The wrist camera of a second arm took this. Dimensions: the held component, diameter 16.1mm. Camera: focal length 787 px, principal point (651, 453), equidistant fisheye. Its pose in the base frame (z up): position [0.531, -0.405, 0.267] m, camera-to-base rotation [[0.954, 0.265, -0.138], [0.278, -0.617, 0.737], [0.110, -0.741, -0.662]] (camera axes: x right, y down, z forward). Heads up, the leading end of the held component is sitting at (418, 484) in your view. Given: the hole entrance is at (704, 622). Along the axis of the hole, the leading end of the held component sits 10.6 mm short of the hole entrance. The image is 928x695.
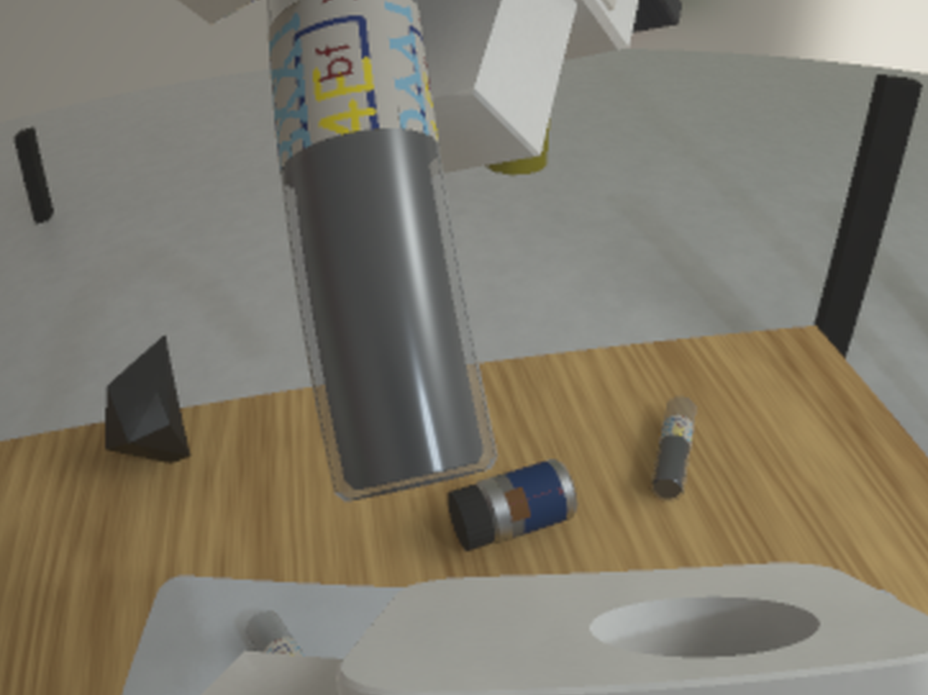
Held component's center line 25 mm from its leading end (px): (369, 230)
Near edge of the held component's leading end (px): (404, 490)
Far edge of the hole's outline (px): (684, 597)
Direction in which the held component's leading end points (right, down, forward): [0.21, 0.98, 0.06]
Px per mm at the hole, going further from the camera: 4.1
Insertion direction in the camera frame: [0.02, 1.00, 0.05]
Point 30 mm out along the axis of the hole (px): (696, 241)
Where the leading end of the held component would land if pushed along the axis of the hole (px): (424, 594)
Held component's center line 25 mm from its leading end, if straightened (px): (415, 222)
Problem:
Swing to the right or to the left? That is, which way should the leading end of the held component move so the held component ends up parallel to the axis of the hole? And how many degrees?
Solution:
11° left
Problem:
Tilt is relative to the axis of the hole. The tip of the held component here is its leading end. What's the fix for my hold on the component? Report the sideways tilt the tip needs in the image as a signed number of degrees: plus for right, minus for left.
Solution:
-11°
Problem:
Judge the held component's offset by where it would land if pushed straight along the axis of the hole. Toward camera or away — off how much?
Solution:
15 mm away from the camera.
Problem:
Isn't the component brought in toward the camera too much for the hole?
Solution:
No
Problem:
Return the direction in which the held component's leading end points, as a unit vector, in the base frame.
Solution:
[0.45, -0.50, -0.74]
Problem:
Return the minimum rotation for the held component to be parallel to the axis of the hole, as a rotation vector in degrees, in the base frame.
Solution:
[-2, 8, -7]
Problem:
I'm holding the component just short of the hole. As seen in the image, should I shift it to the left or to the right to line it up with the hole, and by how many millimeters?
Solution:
To the right, 24 mm
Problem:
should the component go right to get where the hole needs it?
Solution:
yes
